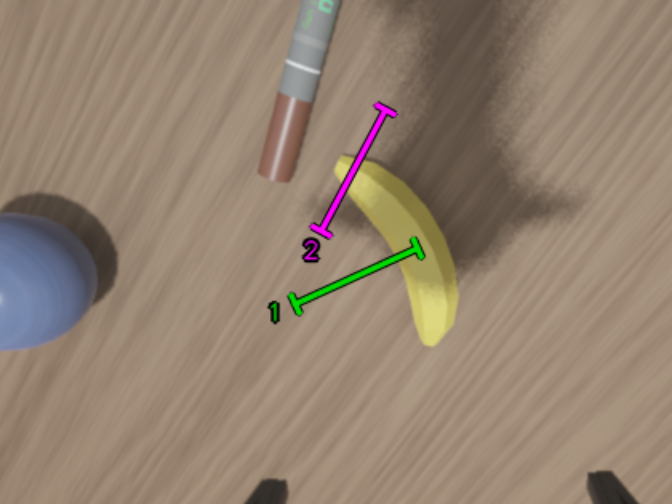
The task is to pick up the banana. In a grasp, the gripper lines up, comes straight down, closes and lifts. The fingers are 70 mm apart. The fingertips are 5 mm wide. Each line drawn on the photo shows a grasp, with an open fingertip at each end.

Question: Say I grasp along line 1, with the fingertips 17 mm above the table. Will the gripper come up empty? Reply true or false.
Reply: true
